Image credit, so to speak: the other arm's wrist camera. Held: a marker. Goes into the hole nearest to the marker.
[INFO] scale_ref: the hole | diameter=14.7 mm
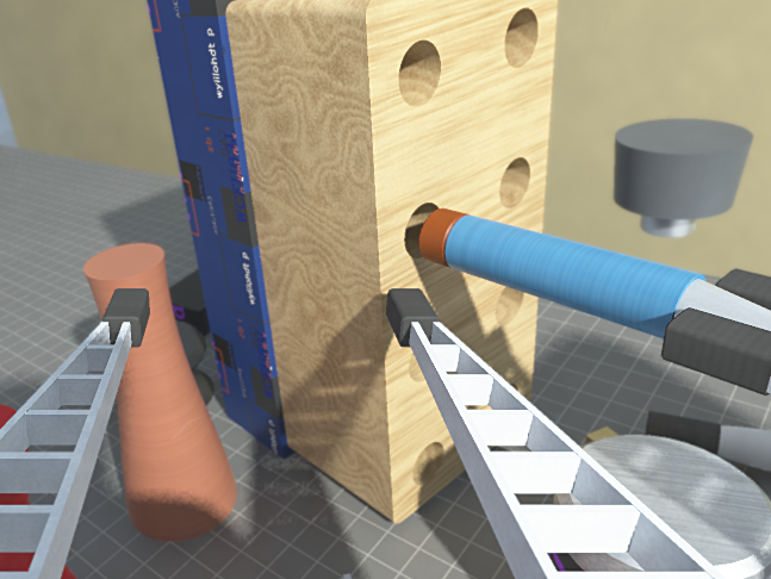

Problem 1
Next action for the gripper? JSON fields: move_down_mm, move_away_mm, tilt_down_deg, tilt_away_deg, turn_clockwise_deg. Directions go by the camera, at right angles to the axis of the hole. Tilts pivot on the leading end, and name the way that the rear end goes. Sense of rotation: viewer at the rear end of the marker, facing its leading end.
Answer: {"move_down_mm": 0.0, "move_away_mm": 0.0, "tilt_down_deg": 0, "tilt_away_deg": 0, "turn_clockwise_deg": 0}
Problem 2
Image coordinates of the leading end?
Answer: (434, 233)
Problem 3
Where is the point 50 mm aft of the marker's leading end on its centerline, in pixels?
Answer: (638, 294)
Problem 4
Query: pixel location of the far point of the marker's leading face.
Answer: (447, 237)
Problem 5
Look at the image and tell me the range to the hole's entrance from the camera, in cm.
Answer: 18.1 cm
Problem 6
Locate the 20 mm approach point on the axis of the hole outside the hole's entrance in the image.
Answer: (491, 250)
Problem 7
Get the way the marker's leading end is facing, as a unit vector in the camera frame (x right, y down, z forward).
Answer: [-0.60, -0.30, 0.74]
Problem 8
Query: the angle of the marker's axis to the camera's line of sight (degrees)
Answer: 55°
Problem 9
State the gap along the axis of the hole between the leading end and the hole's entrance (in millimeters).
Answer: 3 mm
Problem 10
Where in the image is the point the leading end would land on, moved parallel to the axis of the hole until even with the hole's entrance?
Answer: (423, 230)
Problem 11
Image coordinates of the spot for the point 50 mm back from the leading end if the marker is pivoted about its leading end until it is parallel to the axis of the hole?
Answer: (638, 294)
